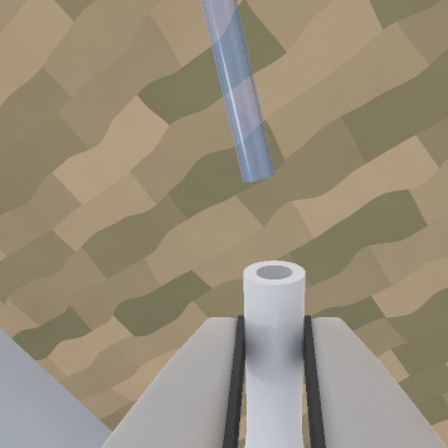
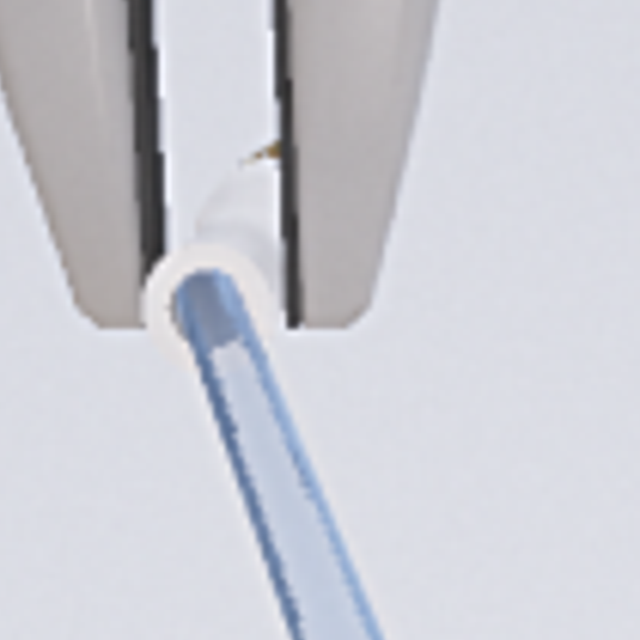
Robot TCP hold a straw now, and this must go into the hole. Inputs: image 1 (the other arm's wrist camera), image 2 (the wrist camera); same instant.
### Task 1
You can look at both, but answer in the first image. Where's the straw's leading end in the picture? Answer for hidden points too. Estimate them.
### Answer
(259, 178)
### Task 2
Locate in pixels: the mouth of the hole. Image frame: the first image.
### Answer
(274, 272)
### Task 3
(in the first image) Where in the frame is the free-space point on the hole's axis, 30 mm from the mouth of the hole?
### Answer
(274, 88)
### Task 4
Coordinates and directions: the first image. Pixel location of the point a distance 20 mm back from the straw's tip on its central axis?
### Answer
(228, 43)
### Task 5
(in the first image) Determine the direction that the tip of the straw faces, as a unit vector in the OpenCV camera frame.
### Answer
[0.22, 0.94, 0.27]
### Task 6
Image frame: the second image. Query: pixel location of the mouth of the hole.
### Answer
(207, 309)
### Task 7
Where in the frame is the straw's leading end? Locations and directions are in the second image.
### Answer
(208, 300)
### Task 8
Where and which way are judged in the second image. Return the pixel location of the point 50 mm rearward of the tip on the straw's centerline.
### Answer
(295, 529)
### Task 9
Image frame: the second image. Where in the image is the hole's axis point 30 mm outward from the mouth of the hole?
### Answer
(156, 361)
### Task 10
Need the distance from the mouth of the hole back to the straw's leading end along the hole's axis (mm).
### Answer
17.0 mm
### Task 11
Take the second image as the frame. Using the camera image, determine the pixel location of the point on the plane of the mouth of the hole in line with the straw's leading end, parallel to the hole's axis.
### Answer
(234, 275)
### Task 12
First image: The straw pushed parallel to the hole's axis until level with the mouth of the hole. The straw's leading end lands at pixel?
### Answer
(260, 278)
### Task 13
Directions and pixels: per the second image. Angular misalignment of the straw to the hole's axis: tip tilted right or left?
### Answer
Left
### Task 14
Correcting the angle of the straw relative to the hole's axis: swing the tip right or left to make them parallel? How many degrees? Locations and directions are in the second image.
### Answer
Right, 13°
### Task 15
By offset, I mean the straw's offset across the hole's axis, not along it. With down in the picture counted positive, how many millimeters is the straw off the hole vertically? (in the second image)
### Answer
-2.8 mm
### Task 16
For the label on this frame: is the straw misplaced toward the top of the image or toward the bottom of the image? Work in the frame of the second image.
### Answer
Top
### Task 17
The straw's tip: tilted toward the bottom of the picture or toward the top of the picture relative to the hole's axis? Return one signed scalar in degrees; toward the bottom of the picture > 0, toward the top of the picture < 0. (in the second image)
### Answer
-9
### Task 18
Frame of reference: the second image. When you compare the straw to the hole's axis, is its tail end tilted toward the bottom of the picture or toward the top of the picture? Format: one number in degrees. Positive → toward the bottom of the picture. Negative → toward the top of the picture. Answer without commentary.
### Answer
9
